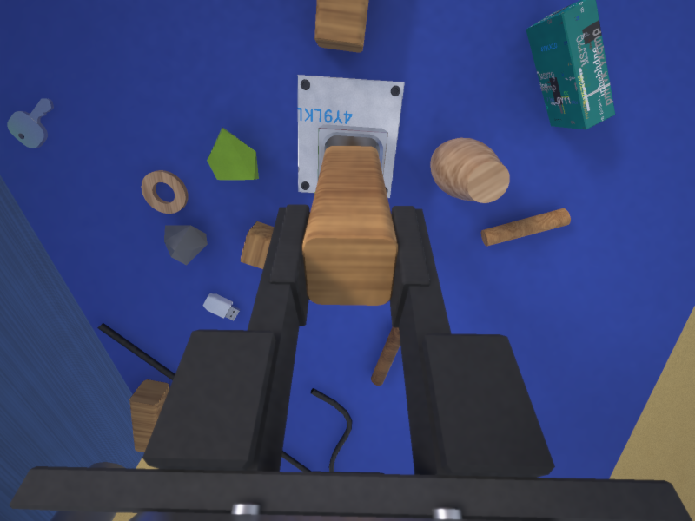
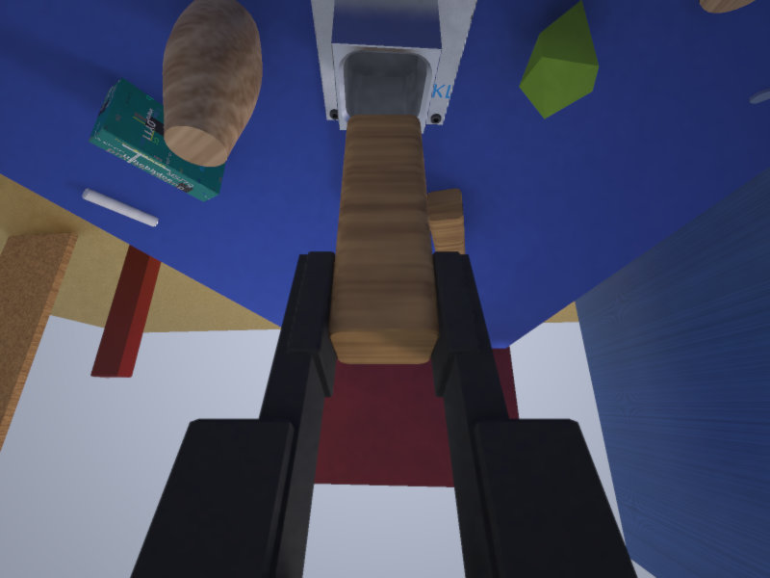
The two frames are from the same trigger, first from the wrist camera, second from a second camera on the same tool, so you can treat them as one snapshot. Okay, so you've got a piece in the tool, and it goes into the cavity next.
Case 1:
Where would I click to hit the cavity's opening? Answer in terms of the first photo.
[351, 165]
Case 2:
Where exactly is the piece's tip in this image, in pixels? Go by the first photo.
[351, 172]
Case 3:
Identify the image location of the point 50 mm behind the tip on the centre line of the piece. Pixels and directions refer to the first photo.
[350, 217]
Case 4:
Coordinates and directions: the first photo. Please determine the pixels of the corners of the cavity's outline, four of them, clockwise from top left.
[324, 134], [381, 138], [375, 194], [323, 191]
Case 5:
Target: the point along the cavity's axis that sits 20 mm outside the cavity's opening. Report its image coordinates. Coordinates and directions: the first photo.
[350, 172]
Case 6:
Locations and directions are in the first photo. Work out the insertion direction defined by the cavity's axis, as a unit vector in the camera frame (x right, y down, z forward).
[0.02, -0.44, 0.90]
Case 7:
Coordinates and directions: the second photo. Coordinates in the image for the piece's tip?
[383, 146]
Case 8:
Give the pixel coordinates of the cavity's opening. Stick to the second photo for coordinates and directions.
[384, 95]
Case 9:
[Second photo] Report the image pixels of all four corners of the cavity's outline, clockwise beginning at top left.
[341, 54], [430, 58], [417, 127], [346, 124]
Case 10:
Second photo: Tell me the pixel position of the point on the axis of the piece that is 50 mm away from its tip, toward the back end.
[383, 245]
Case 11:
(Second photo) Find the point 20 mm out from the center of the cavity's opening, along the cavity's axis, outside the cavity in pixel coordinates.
[384, 131]
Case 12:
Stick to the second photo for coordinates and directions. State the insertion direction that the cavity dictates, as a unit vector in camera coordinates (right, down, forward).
[0.00, -0.94, 0.35]
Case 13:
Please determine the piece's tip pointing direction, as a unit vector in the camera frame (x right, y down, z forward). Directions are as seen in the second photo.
[0.00, -0.86, 0.51]
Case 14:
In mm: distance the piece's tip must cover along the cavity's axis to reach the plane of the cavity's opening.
26.3 mm
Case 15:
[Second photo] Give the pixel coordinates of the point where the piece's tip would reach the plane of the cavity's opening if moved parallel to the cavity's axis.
[383, 98]
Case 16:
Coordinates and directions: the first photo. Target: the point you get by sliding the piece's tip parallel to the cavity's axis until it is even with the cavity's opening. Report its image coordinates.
[351, 163]
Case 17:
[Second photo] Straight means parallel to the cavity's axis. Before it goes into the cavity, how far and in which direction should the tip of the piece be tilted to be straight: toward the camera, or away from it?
10° toward the camera
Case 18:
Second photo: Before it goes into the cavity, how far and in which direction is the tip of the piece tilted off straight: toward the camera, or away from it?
10° away from the camera
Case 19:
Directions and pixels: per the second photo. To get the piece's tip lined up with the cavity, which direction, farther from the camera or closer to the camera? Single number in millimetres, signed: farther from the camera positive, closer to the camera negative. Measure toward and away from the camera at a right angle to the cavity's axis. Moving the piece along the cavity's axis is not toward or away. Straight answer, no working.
-1.3
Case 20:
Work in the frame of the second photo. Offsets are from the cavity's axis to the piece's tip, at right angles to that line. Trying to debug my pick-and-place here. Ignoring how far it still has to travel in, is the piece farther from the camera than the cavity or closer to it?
Farther
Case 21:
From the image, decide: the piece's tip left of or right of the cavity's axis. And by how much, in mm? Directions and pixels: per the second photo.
Left, 0.1 mm
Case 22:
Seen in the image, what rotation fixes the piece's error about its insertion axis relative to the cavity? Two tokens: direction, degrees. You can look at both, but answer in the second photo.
clockwise 3
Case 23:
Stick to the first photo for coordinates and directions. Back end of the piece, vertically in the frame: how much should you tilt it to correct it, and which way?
10°, up
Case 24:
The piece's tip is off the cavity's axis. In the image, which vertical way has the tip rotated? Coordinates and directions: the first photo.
Up
